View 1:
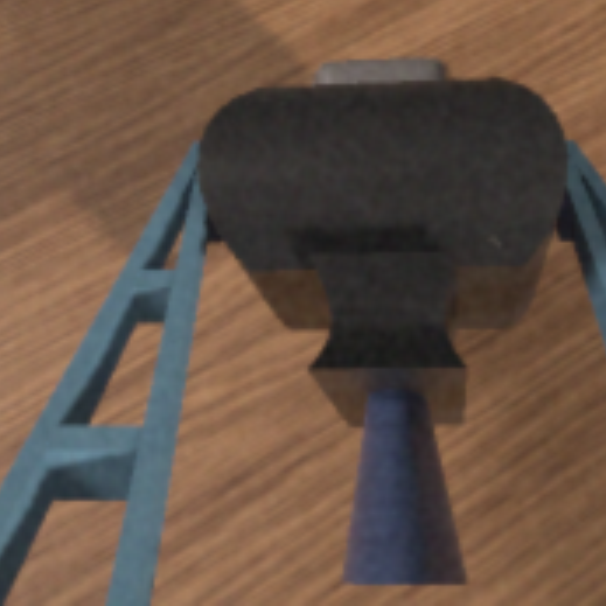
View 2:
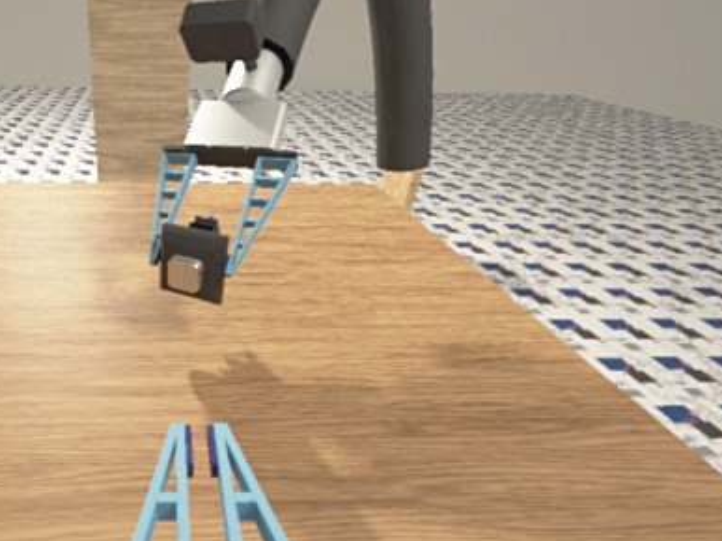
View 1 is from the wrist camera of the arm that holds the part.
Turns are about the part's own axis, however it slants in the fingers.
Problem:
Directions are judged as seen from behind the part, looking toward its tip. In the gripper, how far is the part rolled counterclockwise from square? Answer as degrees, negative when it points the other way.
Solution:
5.9
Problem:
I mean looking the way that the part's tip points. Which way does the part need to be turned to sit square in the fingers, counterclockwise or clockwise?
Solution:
Clockwise
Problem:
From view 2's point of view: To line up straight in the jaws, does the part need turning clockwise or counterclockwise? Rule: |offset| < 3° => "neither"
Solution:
Counterclockwise
